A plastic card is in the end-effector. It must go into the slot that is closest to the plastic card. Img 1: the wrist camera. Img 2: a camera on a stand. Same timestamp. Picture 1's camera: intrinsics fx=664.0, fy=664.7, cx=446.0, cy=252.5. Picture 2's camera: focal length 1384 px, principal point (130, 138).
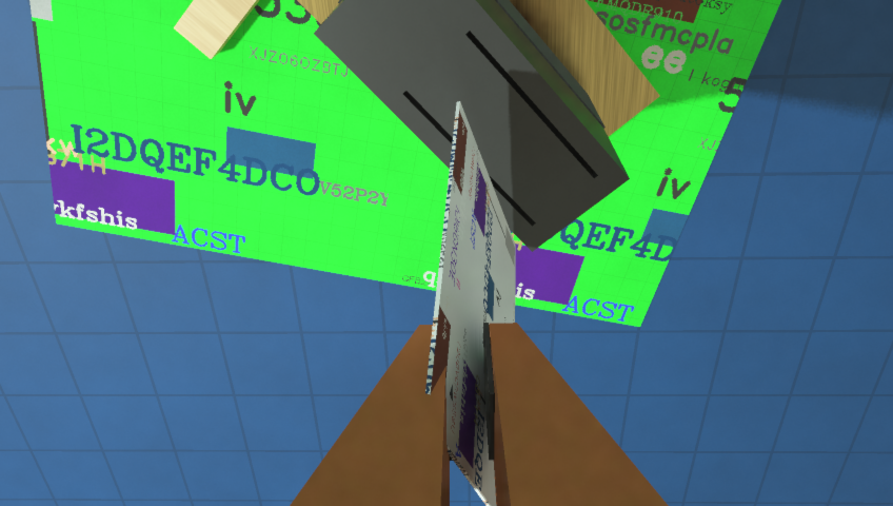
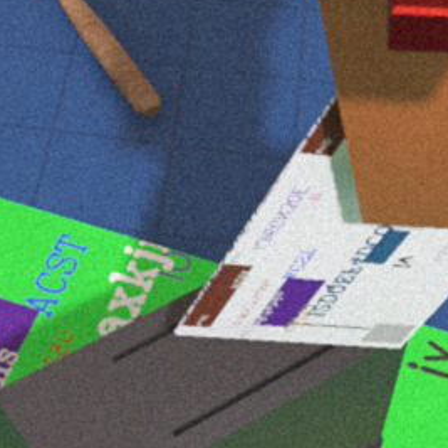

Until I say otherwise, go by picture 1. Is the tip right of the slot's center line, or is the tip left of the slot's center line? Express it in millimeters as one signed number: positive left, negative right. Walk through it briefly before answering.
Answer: Tip at (489, 180), slot at (472, 161)
Gap along the axis ≈ 7.8 mm
Pushed straight in, it lands at (488, 168)
Its miss has a component of 15.3 px right
Scale that way ≈ 3.53 px/mm
Offset = 15.3 / 3.53 = 4.3 mm
Final answer: -4.3
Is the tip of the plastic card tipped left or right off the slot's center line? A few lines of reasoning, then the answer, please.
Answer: Tip at (489, 180)
50 mm back along its center line: (482, 330)
If it were straight, that would be at (496, 279)
The difference has a component of 17.2 px left
At about 4.62 px/mm, that's 17.2 / 4.62 = 3.7 mm
Its rear end leans asin(3.7 / 50) = 4° that way, so its tip points right
Final answer: Right
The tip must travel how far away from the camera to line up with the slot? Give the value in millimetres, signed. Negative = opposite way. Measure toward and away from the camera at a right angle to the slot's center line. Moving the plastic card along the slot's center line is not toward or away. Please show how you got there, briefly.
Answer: Picture 1: tip at (489, 180), slot at (472, 161)
Picture 2: tip at (290, 340), slot at (275, 377)
Let g be the gap along the axis, d the offset away from picture 1's camera, and s the offset to the right in picture 1
s ≈ 4.3 mm
In picture 1 it looks 5.1 mm out along the axis: 0.39 g + 0.92 d - 0.03 s = 5.1
In picture 2 it looks 8.4 mm out along the axis: 0.61 g + 0.1 d + 0.79 s = 8.4
Solving: g = 7.8 mm, d = 2.4 mm
Final answer: -2.4
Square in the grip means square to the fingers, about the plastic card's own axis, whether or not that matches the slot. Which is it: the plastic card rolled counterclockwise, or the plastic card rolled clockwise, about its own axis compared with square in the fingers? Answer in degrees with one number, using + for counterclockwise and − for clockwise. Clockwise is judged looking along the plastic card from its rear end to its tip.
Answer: +17
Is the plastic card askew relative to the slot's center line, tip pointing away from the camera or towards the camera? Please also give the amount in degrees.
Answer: Towards, 17 degrees
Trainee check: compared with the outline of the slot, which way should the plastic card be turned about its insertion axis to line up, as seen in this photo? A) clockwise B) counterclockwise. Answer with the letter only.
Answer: B
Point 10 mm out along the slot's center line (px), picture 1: (473, 176)
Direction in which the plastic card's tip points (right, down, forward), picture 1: [0.07, -0.75, 0.66]
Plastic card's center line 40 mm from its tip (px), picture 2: (373, 236)
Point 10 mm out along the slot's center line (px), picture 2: (280, 348)
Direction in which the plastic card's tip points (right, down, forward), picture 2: [-0.32, 0.61, 0.72]
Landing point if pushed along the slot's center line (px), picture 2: (286, 362)
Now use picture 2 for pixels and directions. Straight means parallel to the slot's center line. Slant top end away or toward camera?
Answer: away
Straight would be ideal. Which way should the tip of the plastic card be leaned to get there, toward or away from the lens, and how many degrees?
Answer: Toward the lens, 2°
